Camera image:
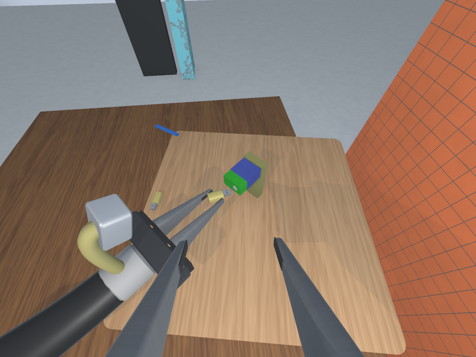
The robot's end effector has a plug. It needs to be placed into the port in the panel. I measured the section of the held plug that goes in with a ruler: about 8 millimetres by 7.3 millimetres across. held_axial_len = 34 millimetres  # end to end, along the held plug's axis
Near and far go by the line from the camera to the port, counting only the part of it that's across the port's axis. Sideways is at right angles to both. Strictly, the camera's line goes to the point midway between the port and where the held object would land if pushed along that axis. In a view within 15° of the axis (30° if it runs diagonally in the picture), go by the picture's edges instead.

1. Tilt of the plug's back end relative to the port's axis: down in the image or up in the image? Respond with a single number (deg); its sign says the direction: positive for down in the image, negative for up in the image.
-26.5

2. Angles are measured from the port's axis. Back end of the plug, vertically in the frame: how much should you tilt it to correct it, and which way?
26.5°, down

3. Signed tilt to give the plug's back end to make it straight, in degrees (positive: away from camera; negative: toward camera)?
-10.2°

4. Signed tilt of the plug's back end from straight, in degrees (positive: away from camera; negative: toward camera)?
+10.2°

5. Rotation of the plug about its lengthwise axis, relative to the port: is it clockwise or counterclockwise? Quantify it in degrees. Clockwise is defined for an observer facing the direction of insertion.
Unclear from this view: somewhere between 44.0 deg clockwise and 42.0 deg counterclockwise. A closer look or another angle would help.
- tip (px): [230, 191]
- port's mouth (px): [234, 188]
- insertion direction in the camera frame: [0.66, -0.61, 0.44]
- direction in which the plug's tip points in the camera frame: [0.94, -0.26, 0.23]
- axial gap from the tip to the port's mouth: 9.3 mm
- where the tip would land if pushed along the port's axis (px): [234, 188]
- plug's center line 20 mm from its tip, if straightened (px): [221, 200]
